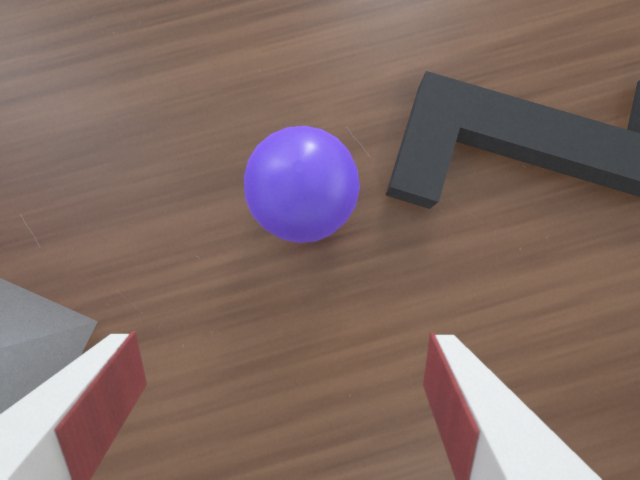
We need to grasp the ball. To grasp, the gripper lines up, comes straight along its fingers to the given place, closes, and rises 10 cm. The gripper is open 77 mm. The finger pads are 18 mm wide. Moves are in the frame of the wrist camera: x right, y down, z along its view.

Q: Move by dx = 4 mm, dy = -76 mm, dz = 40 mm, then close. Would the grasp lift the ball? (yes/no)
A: no

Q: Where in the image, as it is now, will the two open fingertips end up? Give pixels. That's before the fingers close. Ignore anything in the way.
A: (201, 123) and (405, 123)

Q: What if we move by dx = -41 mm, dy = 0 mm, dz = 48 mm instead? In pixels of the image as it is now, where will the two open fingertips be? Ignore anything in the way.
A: (95, 320) and (288, 320)

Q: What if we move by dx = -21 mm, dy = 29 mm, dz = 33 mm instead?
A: (127, 409) and (341, 410)

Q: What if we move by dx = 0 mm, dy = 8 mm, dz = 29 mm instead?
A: (181, 354) and (402, 354)
